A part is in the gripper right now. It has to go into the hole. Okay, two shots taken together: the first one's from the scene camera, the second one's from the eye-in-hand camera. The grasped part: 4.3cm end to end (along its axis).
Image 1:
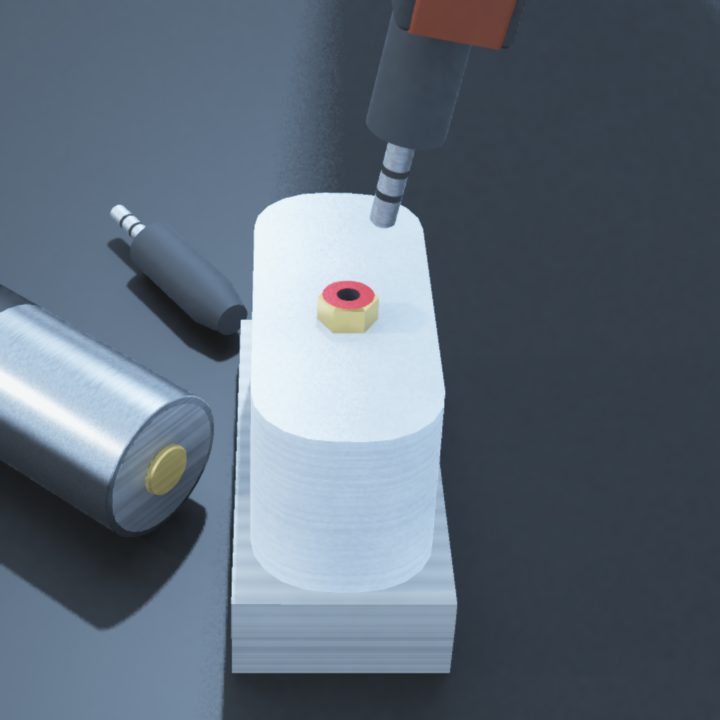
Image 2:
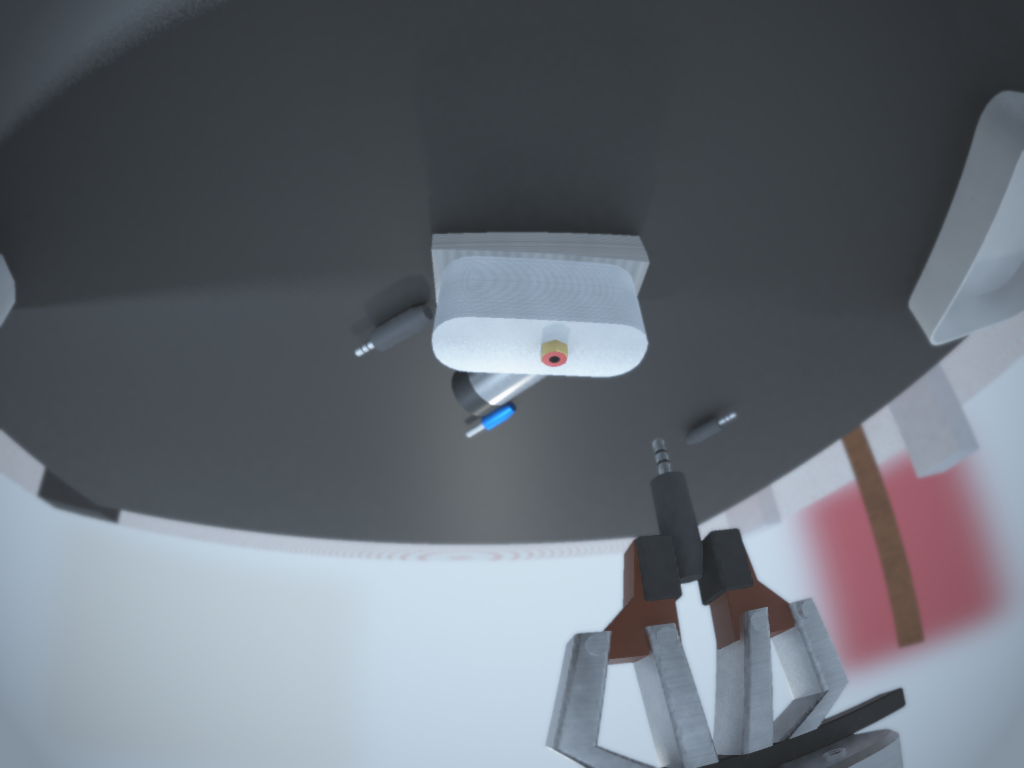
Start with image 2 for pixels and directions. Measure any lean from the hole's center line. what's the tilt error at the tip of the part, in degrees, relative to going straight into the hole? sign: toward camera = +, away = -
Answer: -10°
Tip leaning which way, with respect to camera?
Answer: Away from the camera.
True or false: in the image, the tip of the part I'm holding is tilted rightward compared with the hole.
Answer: False
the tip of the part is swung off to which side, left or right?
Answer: left
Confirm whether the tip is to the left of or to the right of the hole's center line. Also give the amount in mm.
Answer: 28.6 mm right
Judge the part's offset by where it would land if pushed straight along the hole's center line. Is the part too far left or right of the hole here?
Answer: right
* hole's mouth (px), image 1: [348, 294]
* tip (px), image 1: [381, 223]
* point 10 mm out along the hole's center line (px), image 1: [350, 239]
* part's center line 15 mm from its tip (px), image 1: [407, 122]
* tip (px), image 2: [657, 440]
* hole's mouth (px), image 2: [554, 359]
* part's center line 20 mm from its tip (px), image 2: [672, 500]
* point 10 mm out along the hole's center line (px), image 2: [556, 385]
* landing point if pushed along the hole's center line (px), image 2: [642, 359]
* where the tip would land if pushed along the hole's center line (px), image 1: [371, 407]
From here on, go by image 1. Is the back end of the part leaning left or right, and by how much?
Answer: Right, 10°
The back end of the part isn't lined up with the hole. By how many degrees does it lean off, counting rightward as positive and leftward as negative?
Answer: +10°
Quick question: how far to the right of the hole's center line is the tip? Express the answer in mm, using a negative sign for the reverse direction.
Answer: 4.2
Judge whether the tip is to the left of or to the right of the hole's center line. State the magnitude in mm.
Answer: 4.2 mm right
